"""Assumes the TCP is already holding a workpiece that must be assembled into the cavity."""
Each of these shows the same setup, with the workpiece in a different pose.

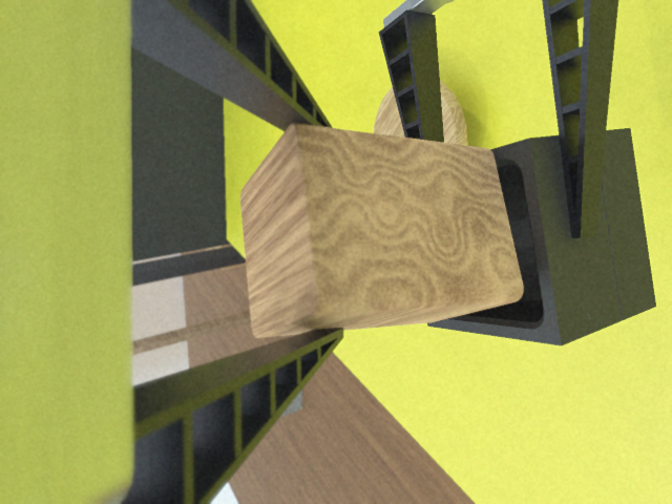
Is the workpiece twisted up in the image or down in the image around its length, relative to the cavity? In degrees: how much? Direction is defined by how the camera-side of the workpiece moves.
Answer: Up, 13.7°

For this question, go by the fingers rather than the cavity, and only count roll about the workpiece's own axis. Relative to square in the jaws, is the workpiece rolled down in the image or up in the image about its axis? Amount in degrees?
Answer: Up, 13.7°

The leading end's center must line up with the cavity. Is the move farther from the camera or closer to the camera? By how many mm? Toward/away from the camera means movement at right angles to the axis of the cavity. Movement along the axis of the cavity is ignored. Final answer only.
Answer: Closer, 0.1 mm
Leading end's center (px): (455, 242)
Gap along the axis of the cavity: 6.7 mm

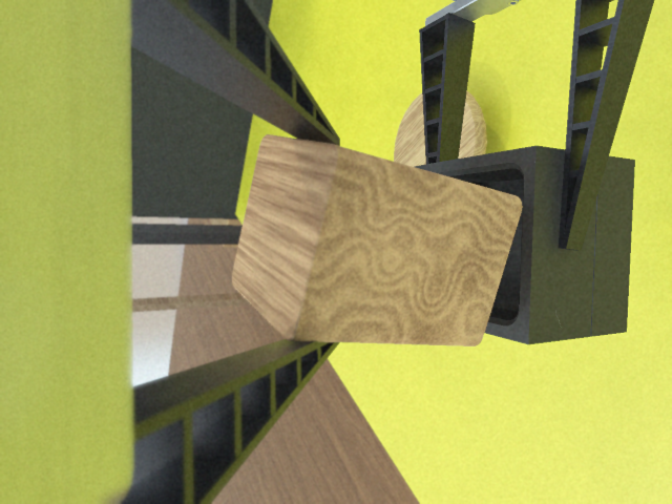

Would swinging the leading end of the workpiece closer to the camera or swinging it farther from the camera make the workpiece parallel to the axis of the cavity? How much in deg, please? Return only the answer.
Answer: Closer, 4.2°

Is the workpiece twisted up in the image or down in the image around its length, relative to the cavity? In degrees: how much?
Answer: Down, 11.8°

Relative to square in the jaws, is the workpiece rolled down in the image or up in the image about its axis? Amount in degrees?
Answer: Down, 17.2°

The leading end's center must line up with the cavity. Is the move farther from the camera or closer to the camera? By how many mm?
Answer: Farther, 4.5 mm
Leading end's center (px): (448, 255)
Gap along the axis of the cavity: 11.9 mm

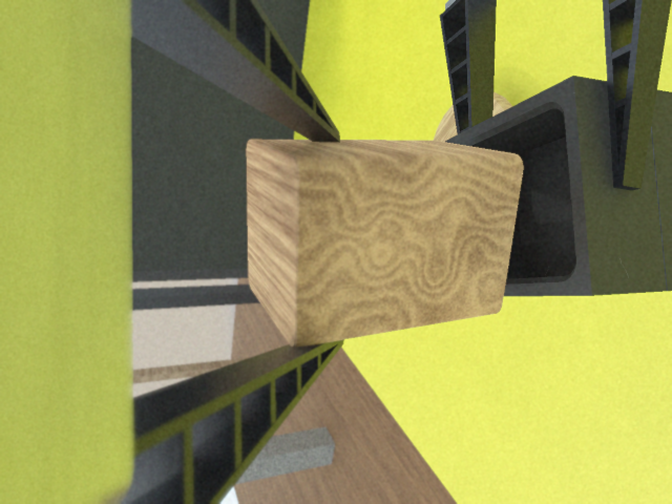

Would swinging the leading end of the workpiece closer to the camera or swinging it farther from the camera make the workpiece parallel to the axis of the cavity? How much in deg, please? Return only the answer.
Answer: Closer, 1.1°

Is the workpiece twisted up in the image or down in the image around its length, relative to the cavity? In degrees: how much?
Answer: Down, 22.3°

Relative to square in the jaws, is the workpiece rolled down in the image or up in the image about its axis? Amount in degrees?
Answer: Down, 19.3°

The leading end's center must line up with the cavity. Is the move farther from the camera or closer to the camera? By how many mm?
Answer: Closer, 6.3 mm
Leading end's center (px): (460, 220)
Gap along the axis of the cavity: 15.4 mm

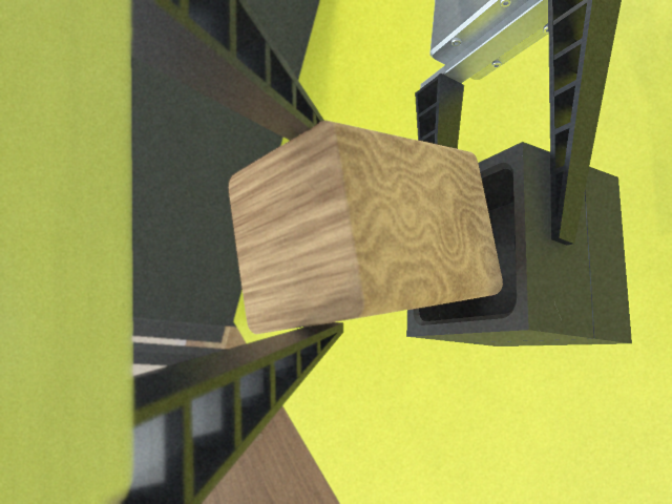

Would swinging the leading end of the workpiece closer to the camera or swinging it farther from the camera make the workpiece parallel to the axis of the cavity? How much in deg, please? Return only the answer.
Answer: Closer, 18.9°

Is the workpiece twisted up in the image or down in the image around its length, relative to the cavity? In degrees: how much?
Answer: Up, 2.4°

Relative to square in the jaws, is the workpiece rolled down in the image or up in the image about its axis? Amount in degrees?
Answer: Up, 9.8°

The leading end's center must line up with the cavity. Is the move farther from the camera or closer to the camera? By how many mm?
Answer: Closer, 3.9 mm
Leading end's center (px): (429, 236)
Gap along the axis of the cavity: 13.3 mm

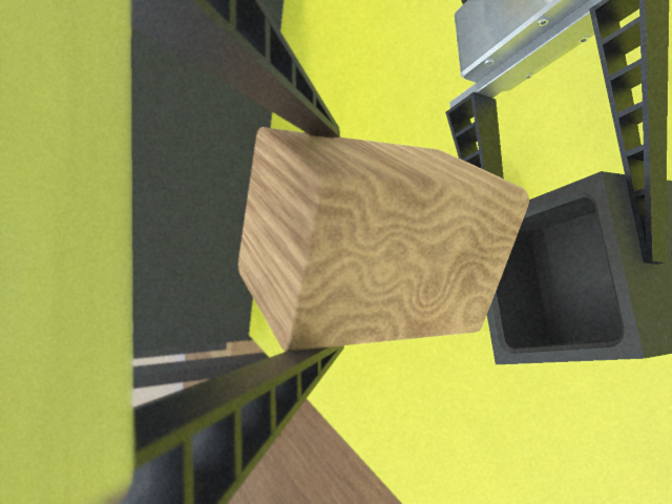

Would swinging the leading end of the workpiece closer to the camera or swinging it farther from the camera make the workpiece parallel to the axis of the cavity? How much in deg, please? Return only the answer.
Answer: Farther, 1.0°

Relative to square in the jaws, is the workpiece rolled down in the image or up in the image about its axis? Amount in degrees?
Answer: Down, 28.1°

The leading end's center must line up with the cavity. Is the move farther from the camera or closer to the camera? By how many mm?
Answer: Closer, 3.6 mm
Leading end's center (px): (454, 236)
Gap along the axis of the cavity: 46.6 mm

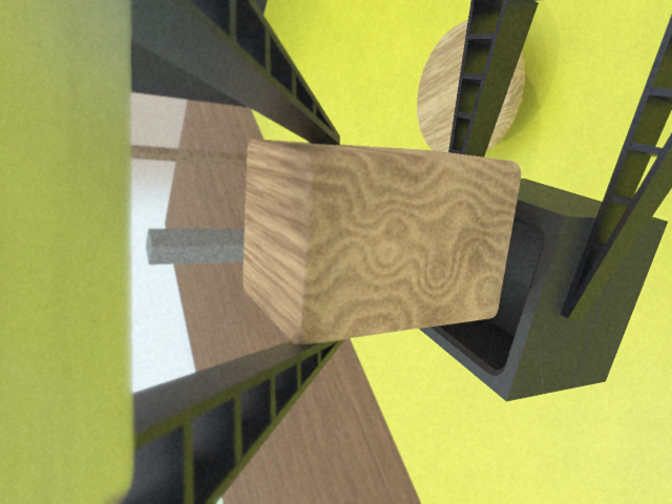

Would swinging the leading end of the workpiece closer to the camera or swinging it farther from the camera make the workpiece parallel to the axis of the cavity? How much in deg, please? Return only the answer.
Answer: Farther, 0.5°

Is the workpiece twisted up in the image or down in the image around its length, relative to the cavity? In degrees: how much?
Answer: Up, 5.6°

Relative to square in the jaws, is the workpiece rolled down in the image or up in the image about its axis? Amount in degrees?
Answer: Down, 17.2°

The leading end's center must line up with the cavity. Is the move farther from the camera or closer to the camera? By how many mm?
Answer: Farther, 2.5 mm
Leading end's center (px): (455, 228)
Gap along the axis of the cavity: 7.9 mm

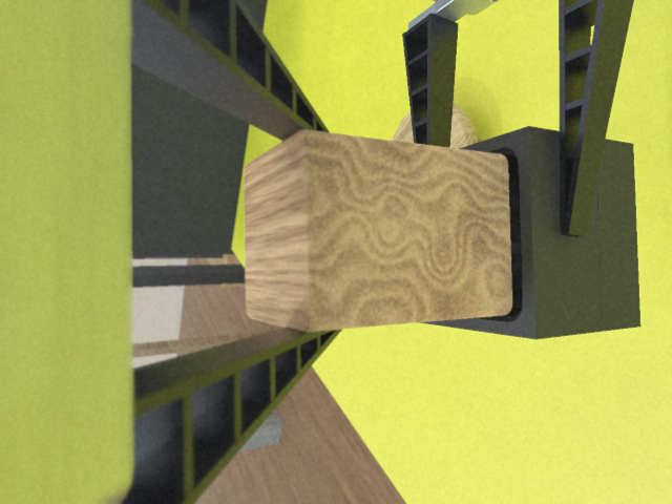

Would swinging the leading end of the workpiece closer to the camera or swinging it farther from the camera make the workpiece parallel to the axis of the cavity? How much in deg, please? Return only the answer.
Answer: 0.0°

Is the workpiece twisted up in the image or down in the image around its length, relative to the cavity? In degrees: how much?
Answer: 0.0°

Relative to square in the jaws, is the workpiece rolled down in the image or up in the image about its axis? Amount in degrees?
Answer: 0.0°

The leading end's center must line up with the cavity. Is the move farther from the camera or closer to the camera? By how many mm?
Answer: 0.0 mm
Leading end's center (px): (454, 238)
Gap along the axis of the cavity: 1.8 mm

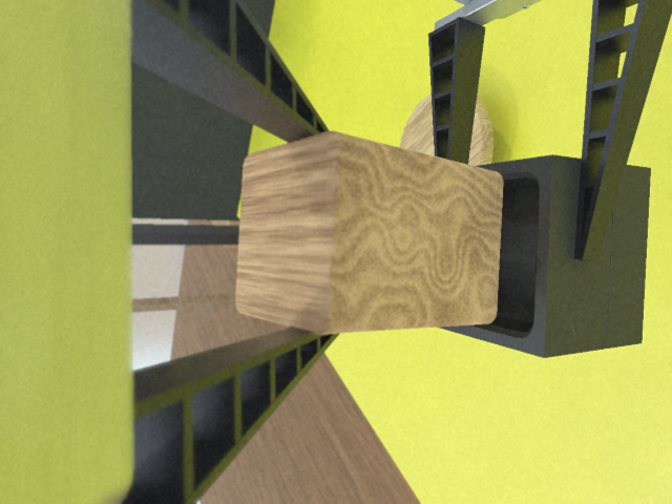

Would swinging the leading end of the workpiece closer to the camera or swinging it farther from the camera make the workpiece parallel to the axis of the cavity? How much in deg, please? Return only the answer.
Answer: Closer, 9.6°

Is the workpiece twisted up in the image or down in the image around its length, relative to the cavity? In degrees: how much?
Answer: Up, 1.8°

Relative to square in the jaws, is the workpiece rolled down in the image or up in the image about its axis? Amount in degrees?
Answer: Down, 3.6°

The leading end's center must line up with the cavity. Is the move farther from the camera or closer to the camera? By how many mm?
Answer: Closer, 5.8 mm
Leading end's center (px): (440, 246)
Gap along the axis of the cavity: 13.4 mm
